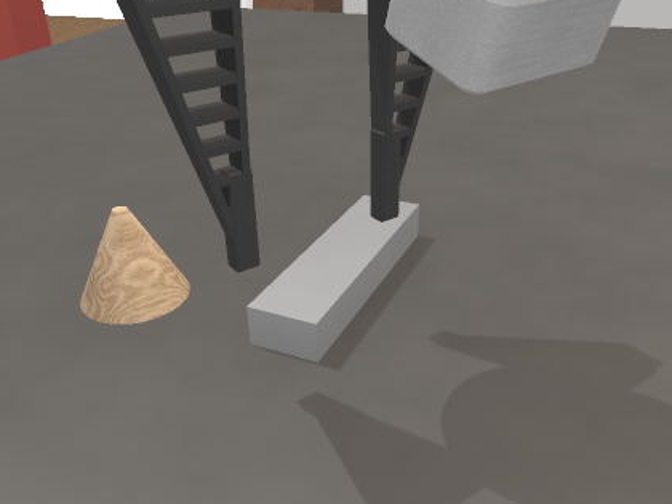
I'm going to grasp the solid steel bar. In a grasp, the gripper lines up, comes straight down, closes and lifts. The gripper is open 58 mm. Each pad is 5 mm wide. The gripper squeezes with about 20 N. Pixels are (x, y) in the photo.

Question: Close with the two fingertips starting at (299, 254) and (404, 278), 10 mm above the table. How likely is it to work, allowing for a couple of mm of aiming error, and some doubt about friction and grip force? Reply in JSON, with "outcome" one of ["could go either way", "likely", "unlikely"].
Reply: {"outcome": "likely"}
